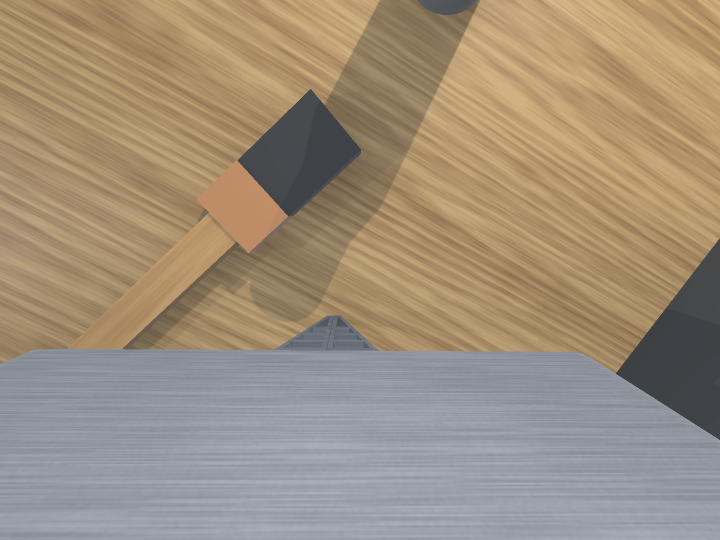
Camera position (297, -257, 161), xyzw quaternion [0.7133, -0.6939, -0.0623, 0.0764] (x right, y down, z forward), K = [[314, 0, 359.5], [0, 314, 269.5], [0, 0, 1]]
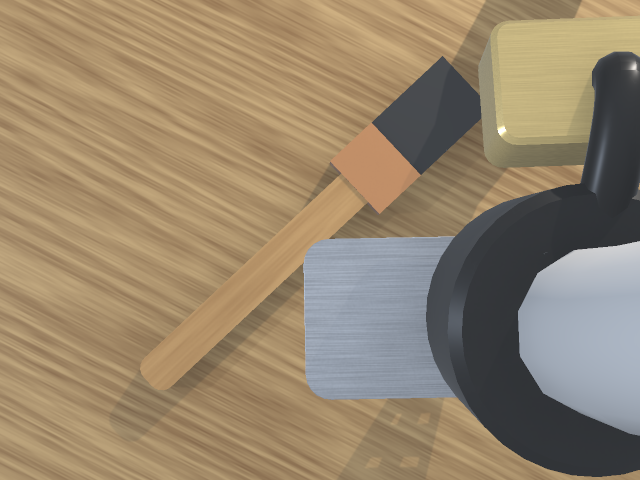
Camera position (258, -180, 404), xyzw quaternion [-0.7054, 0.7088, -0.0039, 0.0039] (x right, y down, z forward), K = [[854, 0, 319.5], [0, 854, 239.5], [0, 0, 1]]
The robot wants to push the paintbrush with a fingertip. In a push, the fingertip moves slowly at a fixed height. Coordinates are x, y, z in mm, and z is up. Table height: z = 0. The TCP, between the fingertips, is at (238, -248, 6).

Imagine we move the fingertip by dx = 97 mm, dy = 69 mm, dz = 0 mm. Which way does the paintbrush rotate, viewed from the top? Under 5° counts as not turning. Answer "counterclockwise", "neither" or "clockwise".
counterclockwise

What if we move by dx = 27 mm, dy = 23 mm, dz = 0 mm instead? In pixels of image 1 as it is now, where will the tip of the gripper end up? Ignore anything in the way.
(288, 269)

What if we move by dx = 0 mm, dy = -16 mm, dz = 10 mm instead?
(366, 329)
